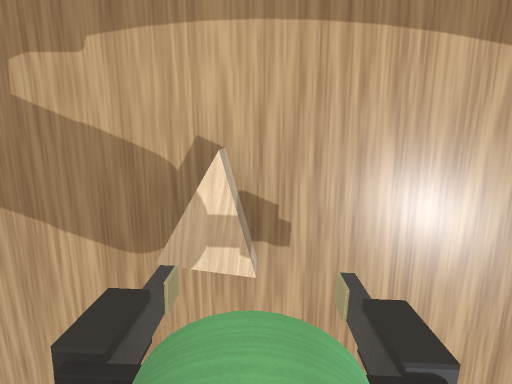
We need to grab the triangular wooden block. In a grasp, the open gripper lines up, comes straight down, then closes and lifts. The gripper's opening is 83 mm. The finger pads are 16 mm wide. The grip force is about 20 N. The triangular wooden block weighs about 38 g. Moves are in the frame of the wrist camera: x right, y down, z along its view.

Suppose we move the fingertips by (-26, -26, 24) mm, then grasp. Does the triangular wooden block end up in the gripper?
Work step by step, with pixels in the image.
Open fingertips: (146, 226) and (282, 232)
Their height above the table: 20 mm
Way in: clear.
The fingers overlap it by 8 mm from their tips.
Width at the pads: 47 mm
Once gripped, the pads press on it about 25° from head-on.
Weight: about 38 g
Center of mass: (213, 225), 2 mm horizontally from the middle of where it's gripped
The pads can hold that.
Answer: Yes
